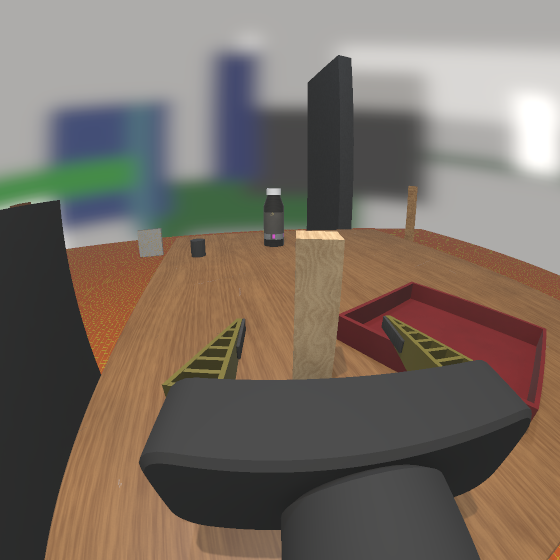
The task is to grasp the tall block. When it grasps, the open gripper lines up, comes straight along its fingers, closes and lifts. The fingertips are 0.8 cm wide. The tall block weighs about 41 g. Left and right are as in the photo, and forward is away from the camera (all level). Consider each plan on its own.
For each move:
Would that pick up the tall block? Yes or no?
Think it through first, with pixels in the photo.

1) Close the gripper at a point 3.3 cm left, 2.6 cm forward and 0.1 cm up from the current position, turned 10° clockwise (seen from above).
Open fingertips: [204, 299] and [322, 307]
Their height above the table: 4.9 cm
Way in: a finger hits the tall block at [323, 310].
Answer: No

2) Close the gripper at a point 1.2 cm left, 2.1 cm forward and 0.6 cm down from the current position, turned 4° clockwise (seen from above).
Open fingertips: [232, 314] and [354, 316]
Their height above the table: 4.3 cm
Way in: clear.
The fingers overlap it by 1.2 cm from their tips.
Width at the pads: 2.6 cm
Once gripped, the pads press on it head-on.
Weight: about 41 g
Center of mass: [315, 308]
The pads can hold that.
Answer: Yes
